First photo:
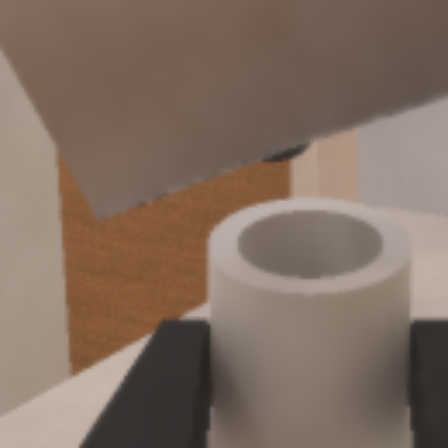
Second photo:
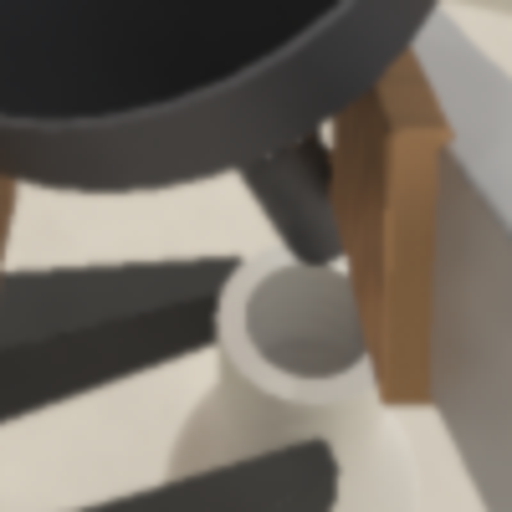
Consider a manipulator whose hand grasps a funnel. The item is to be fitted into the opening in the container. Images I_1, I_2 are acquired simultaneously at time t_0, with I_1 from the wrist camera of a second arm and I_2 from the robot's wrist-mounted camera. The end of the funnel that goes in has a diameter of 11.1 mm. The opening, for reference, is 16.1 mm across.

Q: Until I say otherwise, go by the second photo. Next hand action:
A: Swing the funnel's tail end 16° to the right and 8° further from the camera, pivoting on its leading end. Move the funnel 4.6 mm nearer to the camera. Then push it straight in.
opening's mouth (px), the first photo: (310, 242)
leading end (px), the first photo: (273, 134)
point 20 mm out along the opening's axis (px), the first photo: (310, 72)
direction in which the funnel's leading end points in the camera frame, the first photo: [0.01, 0.80, 0.60]
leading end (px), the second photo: (320, 232)
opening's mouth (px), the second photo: (310, 319)
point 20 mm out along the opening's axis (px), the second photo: (320, 225)
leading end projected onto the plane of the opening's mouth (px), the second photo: (314, 287)
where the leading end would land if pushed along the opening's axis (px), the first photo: (274, 233)
